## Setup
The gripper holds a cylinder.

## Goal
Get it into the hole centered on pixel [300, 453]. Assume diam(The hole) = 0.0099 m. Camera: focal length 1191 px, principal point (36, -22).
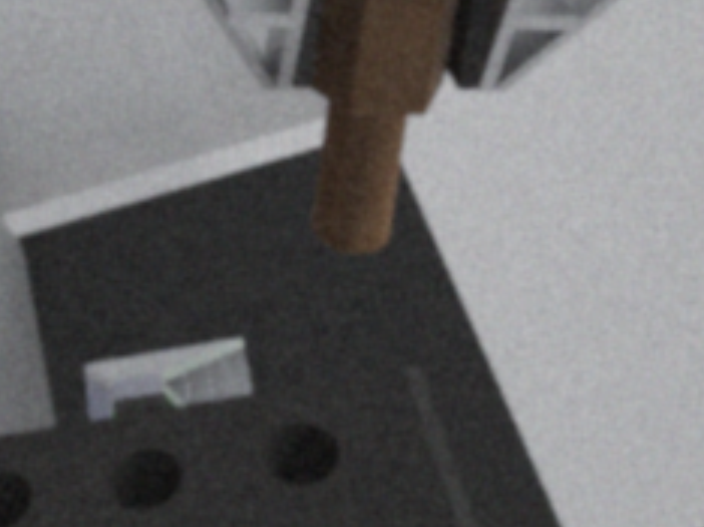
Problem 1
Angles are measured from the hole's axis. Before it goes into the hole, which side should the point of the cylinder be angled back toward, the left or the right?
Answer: It should be angled back toward the right.
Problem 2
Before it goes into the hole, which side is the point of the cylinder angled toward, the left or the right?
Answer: It's angled toward the left.
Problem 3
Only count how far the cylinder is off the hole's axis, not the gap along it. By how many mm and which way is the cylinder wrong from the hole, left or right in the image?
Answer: 11.2 mm right
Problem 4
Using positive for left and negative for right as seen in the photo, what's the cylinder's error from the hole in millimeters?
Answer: -11.2 mm
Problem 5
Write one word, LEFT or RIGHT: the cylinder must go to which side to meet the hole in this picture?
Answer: LEFT
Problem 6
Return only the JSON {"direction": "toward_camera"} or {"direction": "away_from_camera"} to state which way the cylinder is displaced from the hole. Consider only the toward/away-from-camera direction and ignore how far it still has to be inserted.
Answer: {"direction": "away_from_camera"}
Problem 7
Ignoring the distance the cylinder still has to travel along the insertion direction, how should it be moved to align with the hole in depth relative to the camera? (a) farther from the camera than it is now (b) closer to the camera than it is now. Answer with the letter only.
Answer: b
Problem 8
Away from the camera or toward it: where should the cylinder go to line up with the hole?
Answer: Toward it
